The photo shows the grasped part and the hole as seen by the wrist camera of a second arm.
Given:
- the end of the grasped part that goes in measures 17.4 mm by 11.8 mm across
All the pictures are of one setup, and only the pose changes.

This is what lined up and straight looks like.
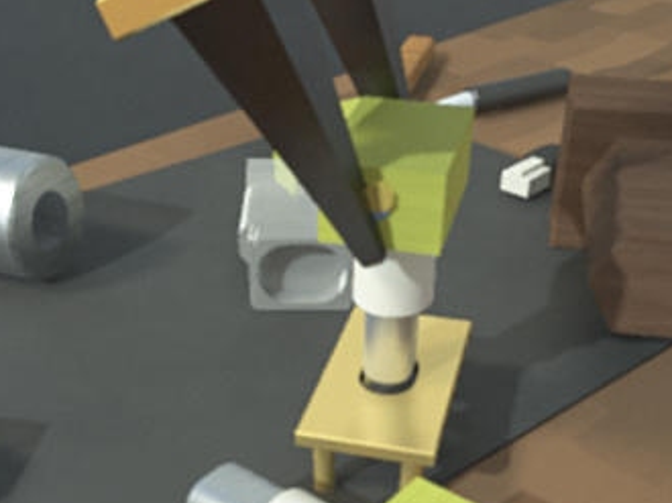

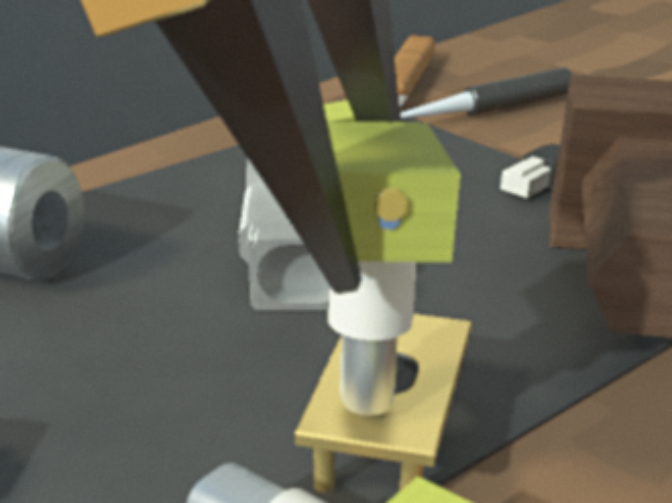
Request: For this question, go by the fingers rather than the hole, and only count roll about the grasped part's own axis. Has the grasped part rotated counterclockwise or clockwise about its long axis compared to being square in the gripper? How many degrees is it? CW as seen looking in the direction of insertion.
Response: 18.6 degrees counterclockwise
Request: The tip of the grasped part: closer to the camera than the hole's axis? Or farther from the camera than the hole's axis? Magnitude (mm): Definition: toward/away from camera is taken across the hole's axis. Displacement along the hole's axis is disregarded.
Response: 15.2 mm closer
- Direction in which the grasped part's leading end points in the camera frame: [-0.03, 0.83, 0.55]

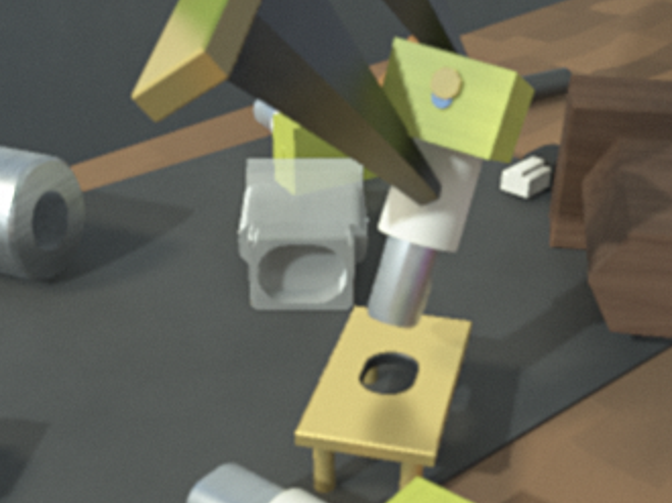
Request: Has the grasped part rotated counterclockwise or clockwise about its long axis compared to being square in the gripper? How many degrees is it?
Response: 13.4 degrees clockwise
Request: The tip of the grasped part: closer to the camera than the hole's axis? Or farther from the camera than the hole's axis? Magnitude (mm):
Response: 0.0 mm
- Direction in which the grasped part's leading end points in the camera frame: [-0.27, 0.89, 0.36]

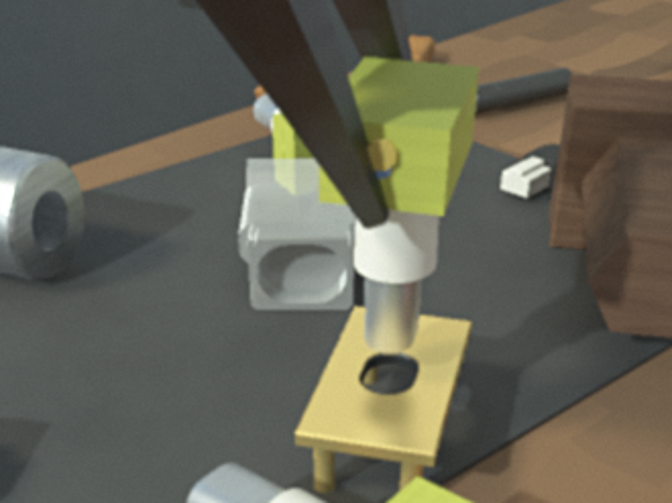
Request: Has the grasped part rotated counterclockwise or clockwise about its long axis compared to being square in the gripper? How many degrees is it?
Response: 0.0 degrees
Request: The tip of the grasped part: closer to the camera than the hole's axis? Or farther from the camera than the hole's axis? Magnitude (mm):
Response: 0.3 mm farther
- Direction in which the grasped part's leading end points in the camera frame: [-0.01, 0.77, 0.64]

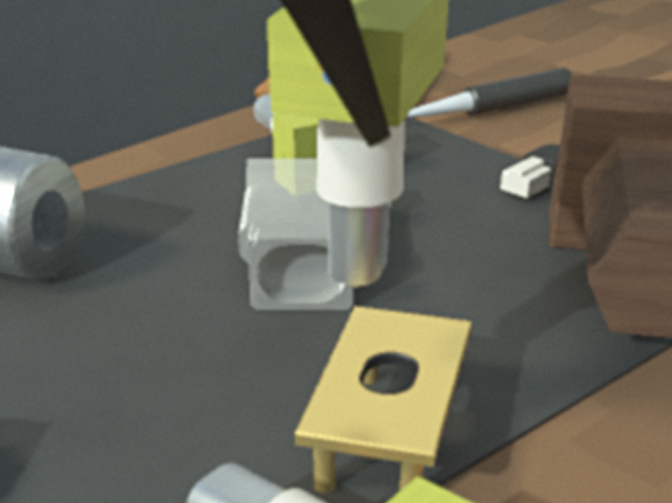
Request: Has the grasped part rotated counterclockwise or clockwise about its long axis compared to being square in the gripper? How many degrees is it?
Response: 24.0 degrees clockwise
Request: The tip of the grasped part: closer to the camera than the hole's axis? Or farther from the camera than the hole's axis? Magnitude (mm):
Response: 2.1 mm farther
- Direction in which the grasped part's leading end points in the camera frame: [-0.01, 0.77, 0.64]

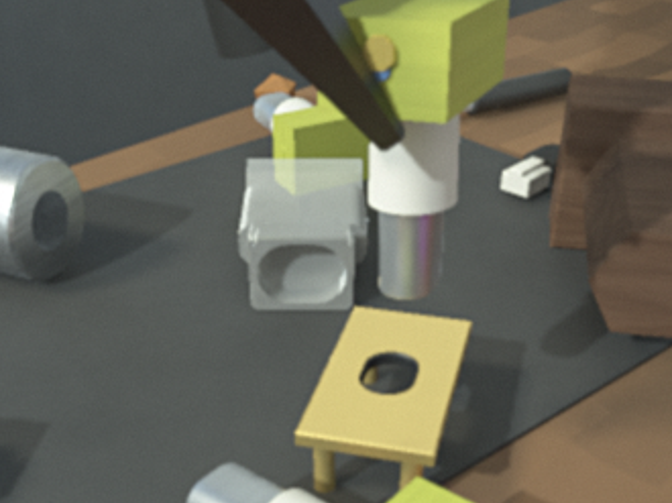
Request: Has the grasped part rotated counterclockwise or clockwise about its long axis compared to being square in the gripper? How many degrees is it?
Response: 8.8 degrees clockwise
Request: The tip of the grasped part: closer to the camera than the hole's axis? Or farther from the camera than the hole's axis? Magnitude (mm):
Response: 5.7 mm closer
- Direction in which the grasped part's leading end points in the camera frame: [0.02, 0.83, 0.56]

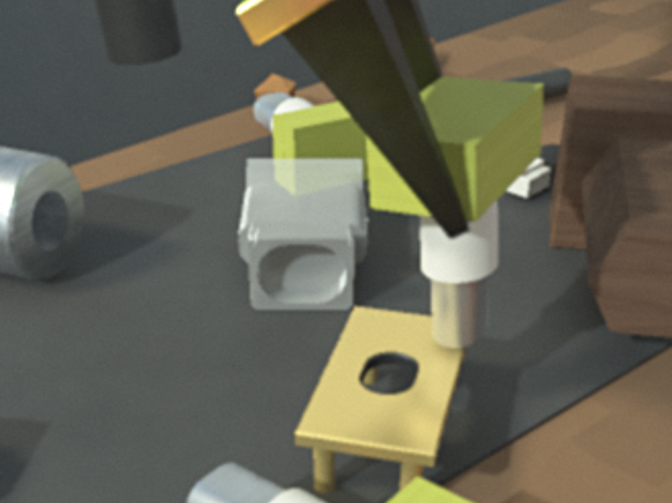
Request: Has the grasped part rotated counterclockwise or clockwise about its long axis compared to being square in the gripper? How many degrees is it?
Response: 24.9 degrees clockwise
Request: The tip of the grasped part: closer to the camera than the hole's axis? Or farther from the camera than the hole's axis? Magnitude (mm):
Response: 19.2 mm farther
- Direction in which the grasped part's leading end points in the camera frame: [0.10, 0.77, 0.63]

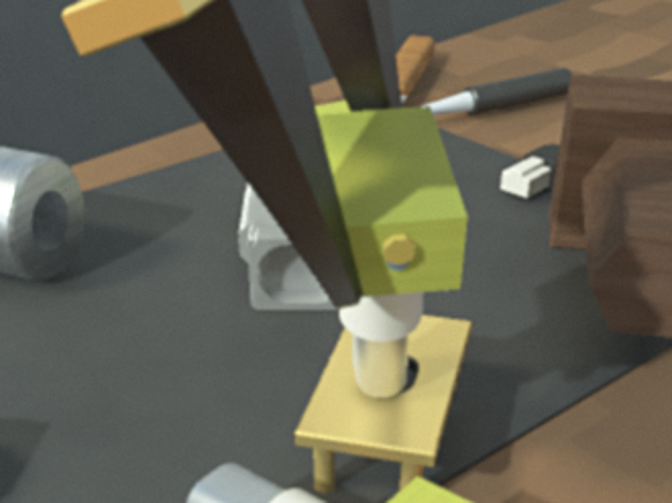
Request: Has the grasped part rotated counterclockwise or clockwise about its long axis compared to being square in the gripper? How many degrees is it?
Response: 21.9 degrees counterclockwise
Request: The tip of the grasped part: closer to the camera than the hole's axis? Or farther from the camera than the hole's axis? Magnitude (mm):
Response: 4.2 mm closer
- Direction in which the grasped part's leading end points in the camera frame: [0.02, 0.63, 0.77]
